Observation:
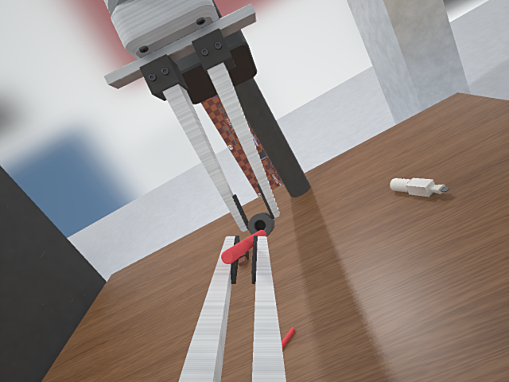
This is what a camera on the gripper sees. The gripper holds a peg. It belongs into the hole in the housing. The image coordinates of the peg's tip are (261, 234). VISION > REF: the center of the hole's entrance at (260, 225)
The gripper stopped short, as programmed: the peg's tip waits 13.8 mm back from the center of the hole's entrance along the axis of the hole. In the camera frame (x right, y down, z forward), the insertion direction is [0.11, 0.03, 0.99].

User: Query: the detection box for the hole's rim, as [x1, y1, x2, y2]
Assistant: [254, 220, 265, 231]

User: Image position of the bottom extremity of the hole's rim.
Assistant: (260, 231)

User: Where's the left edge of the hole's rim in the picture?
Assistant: (254, 225)

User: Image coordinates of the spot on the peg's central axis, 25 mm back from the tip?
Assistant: (252, 241)

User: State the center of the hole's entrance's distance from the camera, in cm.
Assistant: 18.6 cm

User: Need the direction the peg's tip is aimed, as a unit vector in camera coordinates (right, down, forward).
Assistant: [0.18, 0.01, 0.98]

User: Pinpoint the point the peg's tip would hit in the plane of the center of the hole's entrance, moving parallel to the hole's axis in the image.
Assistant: (264, 231)

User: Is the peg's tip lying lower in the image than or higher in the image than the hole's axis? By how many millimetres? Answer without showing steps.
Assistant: lower, 3.4 mm

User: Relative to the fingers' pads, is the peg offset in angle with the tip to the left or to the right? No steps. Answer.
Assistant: right

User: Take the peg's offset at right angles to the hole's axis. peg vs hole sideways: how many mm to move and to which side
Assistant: 2.7 mm, left

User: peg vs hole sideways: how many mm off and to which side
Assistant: 2.7 mm, right

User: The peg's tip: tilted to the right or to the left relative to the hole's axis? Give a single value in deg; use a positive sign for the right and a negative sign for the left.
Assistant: +4
